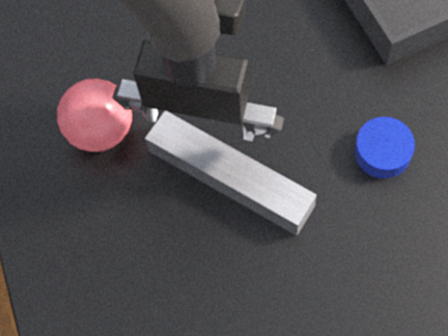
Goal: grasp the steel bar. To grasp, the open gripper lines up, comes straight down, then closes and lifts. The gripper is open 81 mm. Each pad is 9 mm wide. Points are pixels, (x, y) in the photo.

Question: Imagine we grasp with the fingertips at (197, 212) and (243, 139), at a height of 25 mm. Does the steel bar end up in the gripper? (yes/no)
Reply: yes
